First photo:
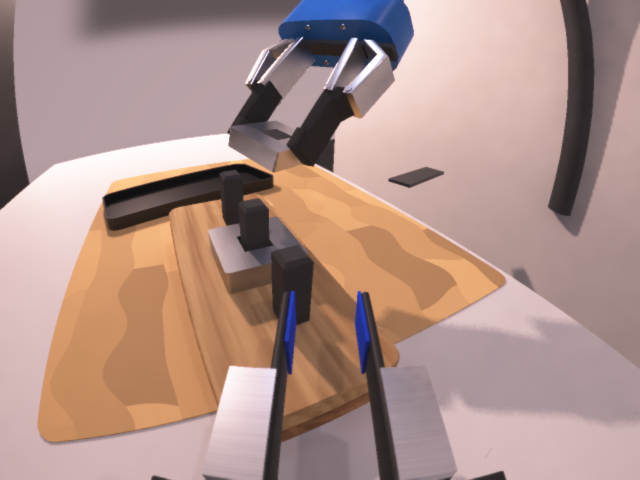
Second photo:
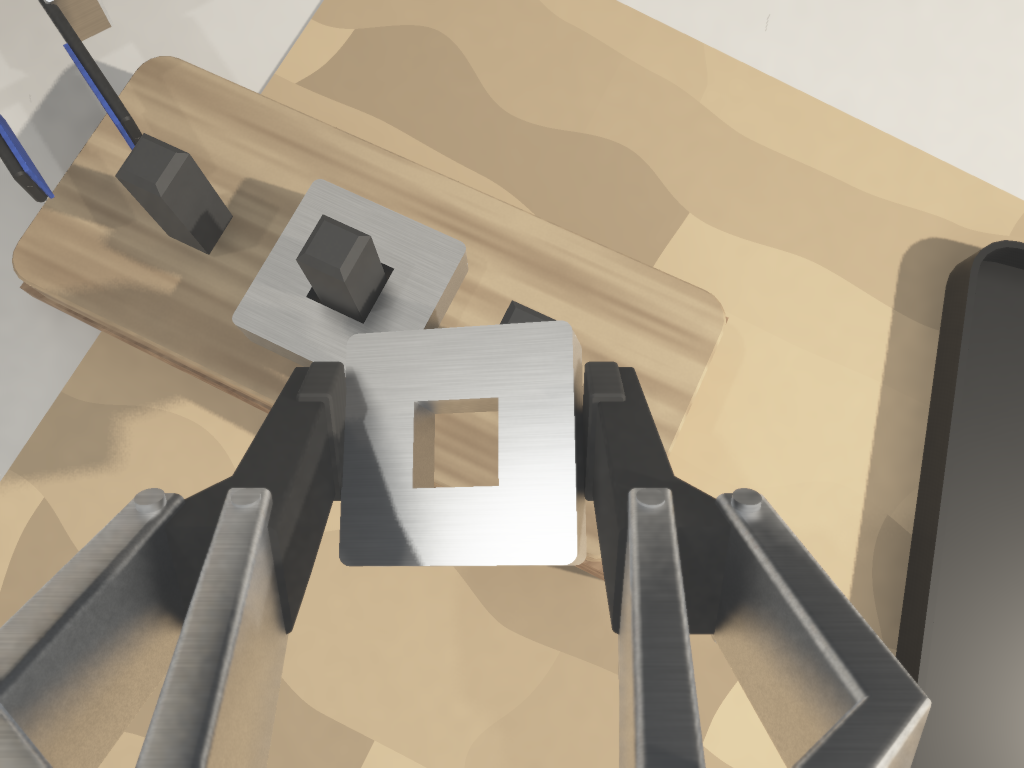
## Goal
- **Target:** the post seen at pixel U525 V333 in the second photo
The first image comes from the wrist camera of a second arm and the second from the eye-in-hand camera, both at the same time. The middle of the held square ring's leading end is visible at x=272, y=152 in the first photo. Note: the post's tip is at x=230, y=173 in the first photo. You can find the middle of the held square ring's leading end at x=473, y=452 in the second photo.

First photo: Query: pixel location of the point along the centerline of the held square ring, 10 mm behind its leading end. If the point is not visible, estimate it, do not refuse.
x=275, y=140

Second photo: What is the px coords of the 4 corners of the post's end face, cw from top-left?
x=515, y=307, x=552, y=324, x=535, y=359, x=498, y=342

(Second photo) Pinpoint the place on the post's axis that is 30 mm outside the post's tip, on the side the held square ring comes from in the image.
x=527, y=286

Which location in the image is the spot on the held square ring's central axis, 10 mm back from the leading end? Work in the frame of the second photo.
x=461, y=446

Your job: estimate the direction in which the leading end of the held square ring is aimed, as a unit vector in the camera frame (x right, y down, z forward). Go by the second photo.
[0.21, 0.21, 0.96]

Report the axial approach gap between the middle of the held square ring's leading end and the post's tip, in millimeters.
10

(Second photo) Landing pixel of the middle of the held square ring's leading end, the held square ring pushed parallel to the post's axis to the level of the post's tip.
x=475, y=461

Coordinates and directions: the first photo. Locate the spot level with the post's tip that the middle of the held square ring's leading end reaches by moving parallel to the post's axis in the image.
x=272, y=165

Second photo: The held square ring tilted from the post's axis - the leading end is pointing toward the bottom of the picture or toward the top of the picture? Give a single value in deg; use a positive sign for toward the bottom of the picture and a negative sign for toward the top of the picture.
-2.8

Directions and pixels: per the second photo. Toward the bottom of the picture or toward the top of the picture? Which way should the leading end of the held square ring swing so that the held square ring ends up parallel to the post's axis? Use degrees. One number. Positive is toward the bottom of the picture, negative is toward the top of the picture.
+2.8

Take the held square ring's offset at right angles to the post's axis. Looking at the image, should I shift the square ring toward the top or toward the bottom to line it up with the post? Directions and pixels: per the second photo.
Shift it toward the top of the image.

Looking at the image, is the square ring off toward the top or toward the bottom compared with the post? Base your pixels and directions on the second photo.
It's off toward the bottom of the image.

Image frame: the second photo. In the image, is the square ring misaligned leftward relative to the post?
Yes

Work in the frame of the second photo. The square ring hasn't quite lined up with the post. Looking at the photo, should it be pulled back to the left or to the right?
It should be pulled back to the right.

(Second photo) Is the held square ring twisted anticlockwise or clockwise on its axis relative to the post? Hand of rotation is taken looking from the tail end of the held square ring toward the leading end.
Anticlockwise

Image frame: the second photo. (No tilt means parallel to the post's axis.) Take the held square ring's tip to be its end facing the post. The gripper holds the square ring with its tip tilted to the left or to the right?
The tip is tilted to the right.

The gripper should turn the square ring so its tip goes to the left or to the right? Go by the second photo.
So the tip goes to the left.

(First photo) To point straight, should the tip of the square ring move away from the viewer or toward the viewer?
toward

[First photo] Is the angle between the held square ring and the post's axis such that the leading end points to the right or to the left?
Left

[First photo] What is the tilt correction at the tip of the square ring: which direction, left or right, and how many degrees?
Right, 10.2°
